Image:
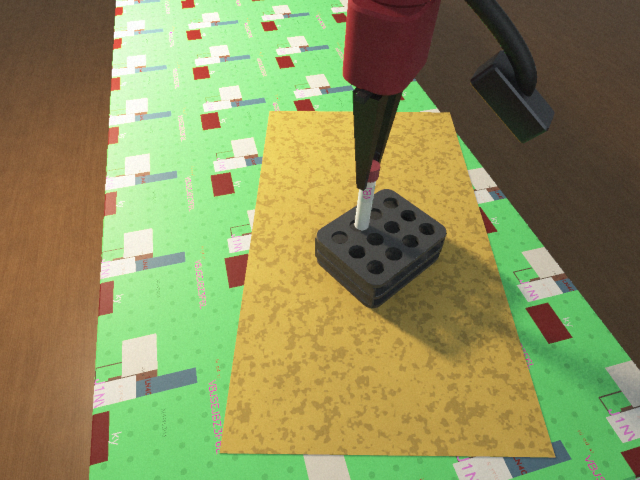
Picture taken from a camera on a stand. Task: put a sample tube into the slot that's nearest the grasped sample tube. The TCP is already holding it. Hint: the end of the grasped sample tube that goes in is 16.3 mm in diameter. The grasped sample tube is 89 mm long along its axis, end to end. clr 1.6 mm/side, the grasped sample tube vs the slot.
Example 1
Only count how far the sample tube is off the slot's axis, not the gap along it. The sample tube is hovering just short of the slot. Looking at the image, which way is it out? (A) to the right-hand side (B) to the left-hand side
A

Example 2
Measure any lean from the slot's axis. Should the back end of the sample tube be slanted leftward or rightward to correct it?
It should be slanted leftward.

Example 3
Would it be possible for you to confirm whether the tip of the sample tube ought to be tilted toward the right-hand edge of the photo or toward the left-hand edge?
It ought to be tilted toward the right-hand edge.
